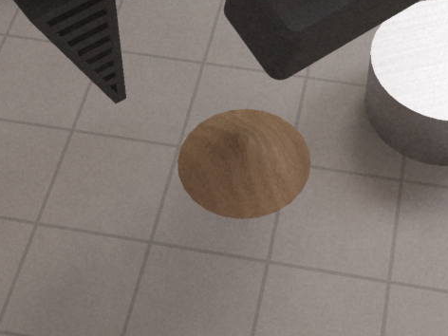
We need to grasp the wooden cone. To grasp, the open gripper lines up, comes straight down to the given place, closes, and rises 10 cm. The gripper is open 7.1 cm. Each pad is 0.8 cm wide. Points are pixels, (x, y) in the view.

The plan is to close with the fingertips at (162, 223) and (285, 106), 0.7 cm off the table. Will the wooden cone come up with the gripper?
No
